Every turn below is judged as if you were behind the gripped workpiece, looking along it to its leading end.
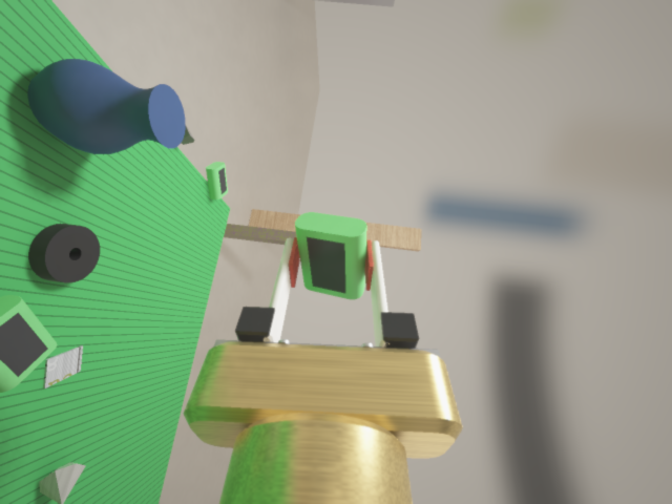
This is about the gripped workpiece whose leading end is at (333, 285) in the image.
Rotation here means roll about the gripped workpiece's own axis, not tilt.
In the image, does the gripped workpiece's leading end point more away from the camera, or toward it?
Away

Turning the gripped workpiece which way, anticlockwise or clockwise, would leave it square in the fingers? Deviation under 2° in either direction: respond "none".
Anticlockwise
